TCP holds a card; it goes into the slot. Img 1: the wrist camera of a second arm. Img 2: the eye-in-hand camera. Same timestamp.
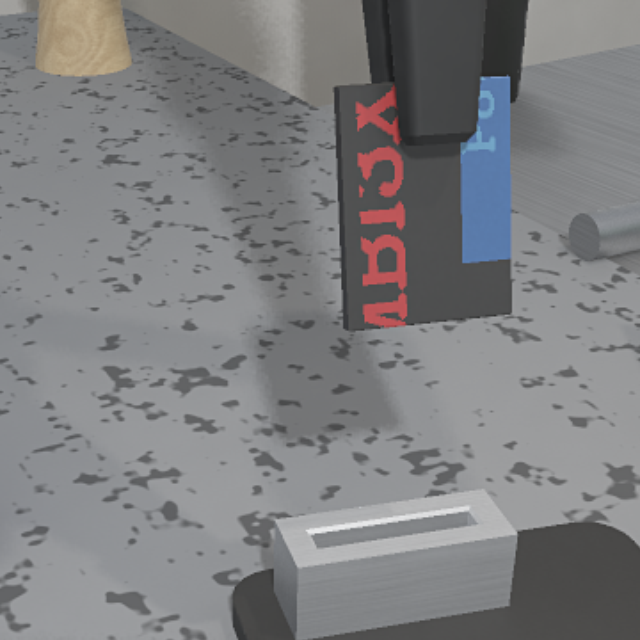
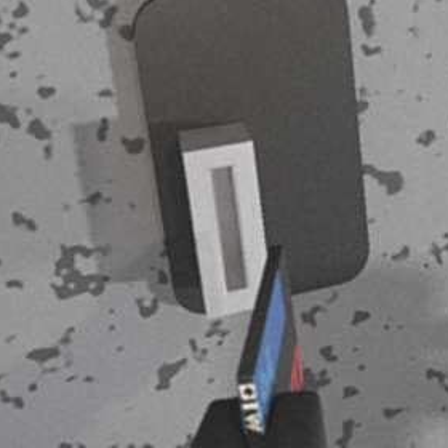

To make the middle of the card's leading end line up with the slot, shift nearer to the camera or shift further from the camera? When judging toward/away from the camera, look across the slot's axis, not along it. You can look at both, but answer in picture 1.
further
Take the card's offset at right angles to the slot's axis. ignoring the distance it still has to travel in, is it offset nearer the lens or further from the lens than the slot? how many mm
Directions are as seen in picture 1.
nearer the lens, 3.7 mm
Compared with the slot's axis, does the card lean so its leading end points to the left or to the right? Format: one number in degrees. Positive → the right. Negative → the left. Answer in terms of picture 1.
6
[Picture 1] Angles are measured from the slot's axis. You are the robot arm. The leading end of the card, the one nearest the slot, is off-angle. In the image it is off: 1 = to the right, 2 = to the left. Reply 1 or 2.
1
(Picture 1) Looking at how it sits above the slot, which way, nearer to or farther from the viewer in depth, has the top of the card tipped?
Away from the viewer
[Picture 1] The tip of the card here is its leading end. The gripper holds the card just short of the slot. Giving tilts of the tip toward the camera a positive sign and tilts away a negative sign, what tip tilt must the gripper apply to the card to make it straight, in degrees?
-16°
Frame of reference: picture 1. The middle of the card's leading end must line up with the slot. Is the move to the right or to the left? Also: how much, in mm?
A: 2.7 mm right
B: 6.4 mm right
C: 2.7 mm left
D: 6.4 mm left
C
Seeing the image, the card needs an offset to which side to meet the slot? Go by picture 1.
The left
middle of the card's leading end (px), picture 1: x=428, y=322
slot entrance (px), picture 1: x=395, y=526
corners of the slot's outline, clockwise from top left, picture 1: x=310, y=531, x=468, y=507, x=479, y=522, x=318, y=546
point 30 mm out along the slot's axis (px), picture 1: x=407, y=352
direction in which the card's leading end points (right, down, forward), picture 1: [0.06, 0.97, 0.24]
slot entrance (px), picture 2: x=229, y=231
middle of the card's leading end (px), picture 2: x=287, y=317
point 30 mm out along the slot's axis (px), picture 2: x=253, y=307
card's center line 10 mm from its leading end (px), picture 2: x=280, y=355
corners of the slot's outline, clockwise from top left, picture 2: x=210, y=171, x=232, y=167, x=248, y=289, x=227, y=293
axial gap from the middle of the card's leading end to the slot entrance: 36.8 mm
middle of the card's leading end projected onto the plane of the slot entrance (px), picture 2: x=251, y=222
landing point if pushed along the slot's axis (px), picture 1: x=411, y=541
